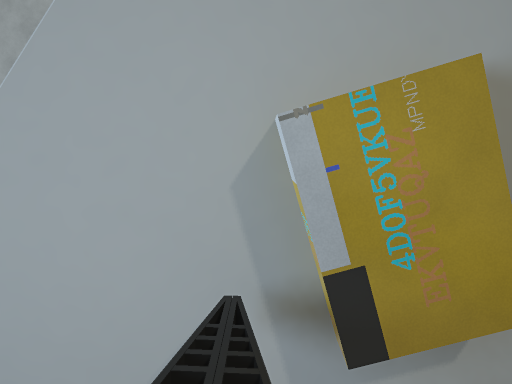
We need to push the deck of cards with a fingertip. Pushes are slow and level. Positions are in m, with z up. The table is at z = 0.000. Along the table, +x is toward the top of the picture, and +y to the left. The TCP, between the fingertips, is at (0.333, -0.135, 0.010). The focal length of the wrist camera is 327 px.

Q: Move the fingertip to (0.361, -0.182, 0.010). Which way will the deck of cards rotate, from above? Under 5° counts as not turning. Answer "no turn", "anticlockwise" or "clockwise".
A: no turn

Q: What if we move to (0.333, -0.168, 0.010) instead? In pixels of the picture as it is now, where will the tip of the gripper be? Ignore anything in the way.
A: (317, 315)
